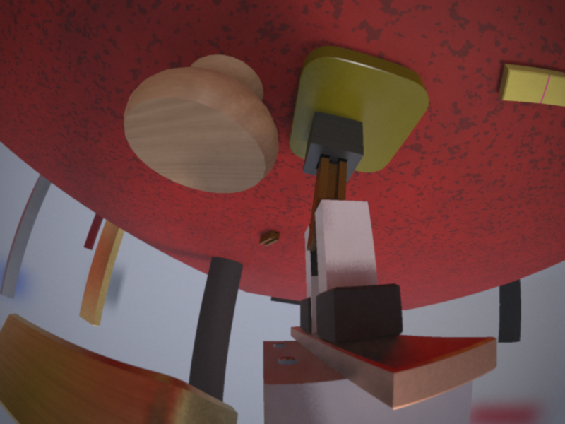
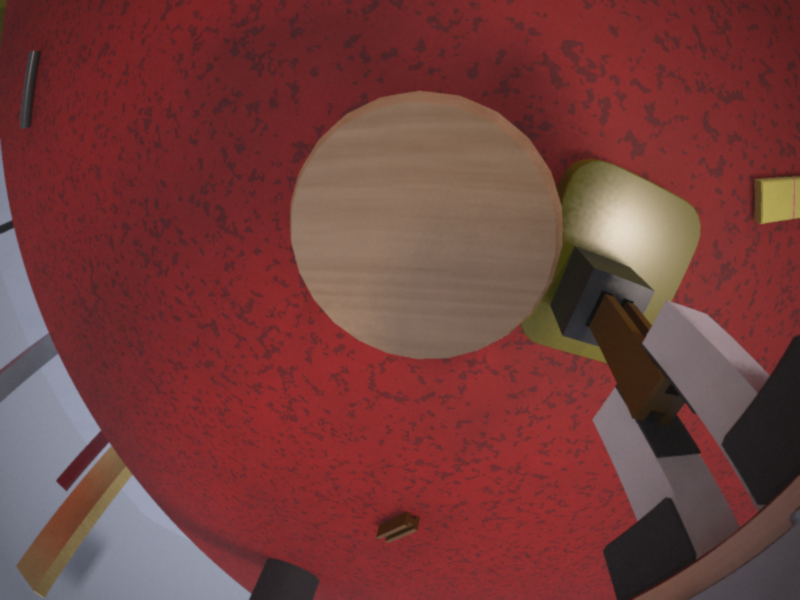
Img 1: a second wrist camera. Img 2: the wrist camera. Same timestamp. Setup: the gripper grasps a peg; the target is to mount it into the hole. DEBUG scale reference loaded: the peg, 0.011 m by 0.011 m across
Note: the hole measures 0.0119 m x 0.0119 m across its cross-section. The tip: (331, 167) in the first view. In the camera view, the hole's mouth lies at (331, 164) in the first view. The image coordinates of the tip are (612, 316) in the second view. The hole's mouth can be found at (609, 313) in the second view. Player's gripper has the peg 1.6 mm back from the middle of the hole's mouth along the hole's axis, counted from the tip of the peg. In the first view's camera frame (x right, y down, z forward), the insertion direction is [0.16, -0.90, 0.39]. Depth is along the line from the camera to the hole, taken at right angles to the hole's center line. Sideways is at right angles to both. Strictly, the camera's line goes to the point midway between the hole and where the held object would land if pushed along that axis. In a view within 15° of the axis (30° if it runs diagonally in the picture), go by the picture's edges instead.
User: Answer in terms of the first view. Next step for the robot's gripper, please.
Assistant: It's lined up and straight, so slide it straight in.
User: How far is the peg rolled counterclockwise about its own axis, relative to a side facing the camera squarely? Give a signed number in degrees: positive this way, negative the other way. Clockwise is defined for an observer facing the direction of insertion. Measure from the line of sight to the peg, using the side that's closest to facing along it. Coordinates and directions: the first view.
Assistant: -12
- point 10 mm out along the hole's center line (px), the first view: (329, 183)
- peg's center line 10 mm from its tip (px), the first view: (329, 186)
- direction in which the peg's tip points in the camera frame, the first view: [0.16, -0.90, 0.39]
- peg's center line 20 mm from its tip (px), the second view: (638, 356)
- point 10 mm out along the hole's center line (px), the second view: (621, 331)
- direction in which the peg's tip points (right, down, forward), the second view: [0.18, -0.45, 0.87]
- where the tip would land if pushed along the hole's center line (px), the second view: (610, 313)
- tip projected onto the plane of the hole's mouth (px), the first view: (331, 164)
